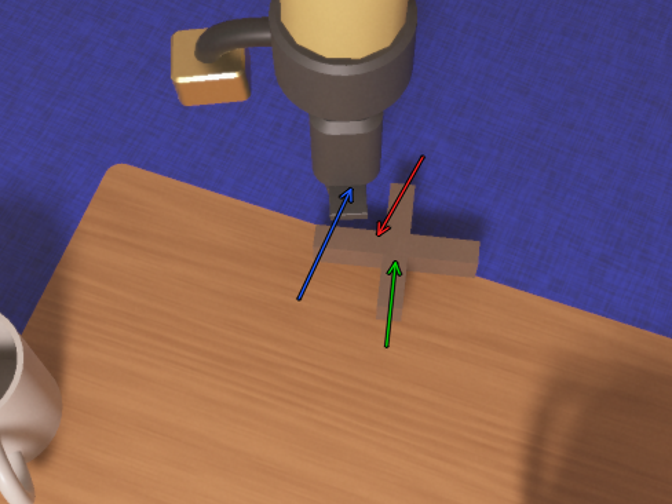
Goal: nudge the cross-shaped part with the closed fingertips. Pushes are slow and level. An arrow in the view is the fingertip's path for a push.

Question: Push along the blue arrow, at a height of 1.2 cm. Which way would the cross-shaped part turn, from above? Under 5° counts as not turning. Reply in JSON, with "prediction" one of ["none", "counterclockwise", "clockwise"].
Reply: {"prediction": "clockwise"}
